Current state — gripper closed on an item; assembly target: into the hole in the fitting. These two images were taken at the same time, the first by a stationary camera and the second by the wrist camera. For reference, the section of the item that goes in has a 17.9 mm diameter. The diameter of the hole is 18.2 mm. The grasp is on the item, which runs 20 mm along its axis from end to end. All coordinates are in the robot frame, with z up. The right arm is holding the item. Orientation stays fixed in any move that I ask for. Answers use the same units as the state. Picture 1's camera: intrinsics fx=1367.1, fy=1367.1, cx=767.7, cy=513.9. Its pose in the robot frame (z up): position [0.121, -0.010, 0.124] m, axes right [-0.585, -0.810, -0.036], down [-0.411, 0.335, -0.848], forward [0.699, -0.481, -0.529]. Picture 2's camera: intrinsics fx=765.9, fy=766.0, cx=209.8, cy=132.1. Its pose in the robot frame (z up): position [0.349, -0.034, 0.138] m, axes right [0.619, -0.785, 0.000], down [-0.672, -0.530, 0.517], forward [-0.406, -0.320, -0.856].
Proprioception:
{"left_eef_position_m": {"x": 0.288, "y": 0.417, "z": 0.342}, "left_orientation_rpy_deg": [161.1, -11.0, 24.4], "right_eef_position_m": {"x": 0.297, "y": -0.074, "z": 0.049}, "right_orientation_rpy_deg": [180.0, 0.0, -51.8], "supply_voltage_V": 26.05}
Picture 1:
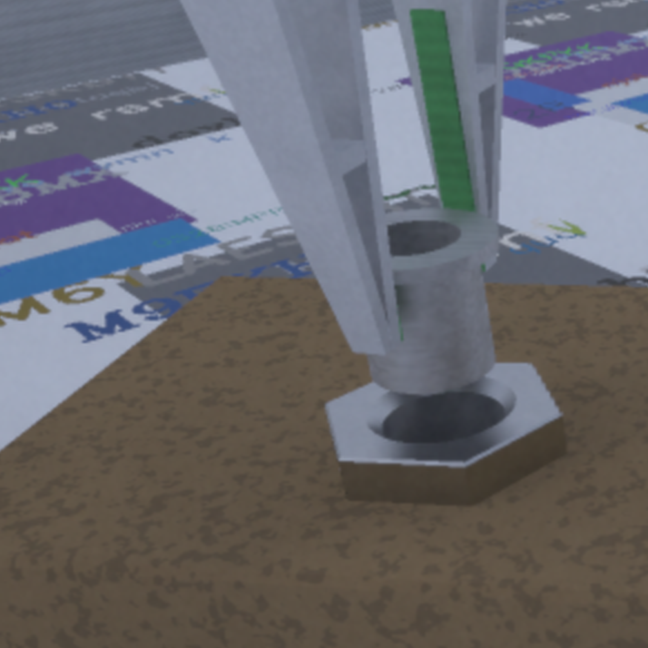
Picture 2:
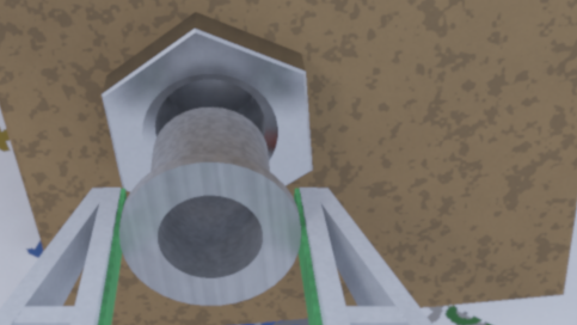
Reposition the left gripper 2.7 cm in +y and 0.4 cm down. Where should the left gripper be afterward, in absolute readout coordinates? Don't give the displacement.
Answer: {"x": 0.288, "y": 0.444, "z": 0.338}
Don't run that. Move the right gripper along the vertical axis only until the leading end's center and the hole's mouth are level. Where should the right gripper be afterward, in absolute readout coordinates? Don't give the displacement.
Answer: {"x": 0.297, "y": -0.074, "z": 0.042}
